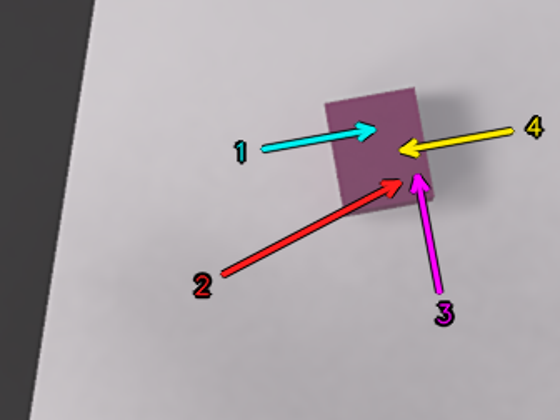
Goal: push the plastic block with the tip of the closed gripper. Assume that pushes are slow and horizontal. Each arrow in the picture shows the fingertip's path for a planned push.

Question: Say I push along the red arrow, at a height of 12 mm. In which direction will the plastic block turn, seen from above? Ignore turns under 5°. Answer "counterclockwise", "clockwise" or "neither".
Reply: counterclockwise
